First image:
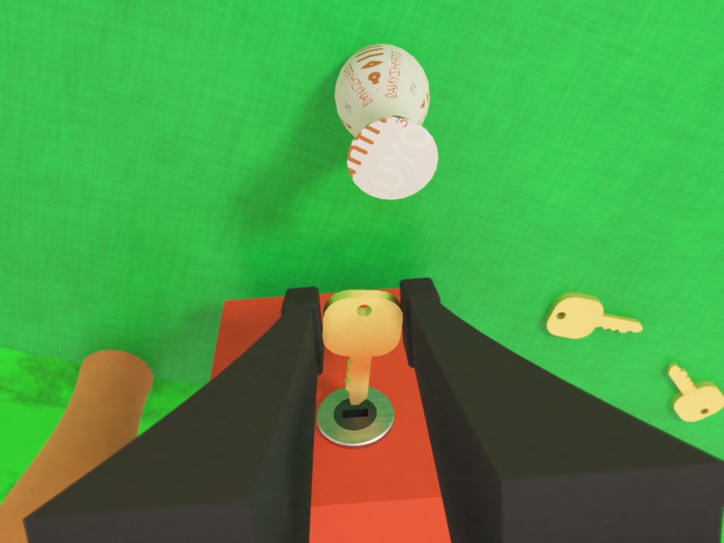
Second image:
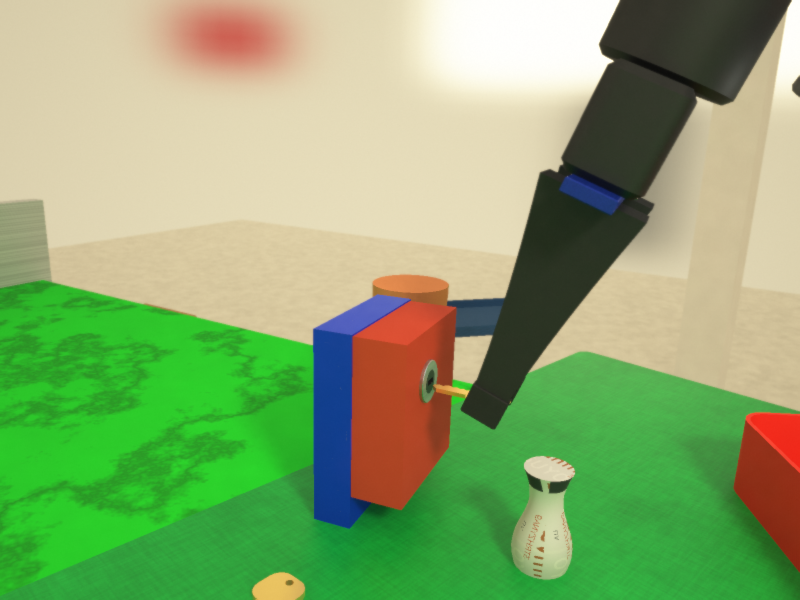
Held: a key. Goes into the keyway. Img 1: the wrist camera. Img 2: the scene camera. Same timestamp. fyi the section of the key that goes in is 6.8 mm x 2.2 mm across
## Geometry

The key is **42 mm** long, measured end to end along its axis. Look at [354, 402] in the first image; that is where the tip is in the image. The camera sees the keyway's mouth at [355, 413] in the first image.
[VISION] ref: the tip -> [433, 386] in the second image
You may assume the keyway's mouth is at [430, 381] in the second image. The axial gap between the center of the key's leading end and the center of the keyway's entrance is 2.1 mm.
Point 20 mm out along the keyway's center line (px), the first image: [350, 364]
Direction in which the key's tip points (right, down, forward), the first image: [-0.07, 0.78, 0.62]
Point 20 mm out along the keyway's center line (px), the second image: [466, 388]
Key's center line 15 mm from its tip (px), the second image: [459, 392]
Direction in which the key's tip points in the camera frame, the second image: [-0.86, -0.13, 0.49]
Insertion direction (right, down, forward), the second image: [-0.92, -0.13, 0.37]
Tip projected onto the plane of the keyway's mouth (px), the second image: [430, 386]
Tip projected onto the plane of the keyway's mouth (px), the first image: [354, 406]
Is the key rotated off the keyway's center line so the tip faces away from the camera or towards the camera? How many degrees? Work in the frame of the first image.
Away, 2°
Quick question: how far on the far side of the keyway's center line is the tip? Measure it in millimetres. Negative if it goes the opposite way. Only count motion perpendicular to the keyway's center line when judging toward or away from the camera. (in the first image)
+2.5
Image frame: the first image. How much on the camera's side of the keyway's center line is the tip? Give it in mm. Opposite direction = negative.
-2.5
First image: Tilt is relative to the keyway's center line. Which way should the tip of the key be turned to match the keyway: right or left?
Right
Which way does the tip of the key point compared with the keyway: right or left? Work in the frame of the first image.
Left
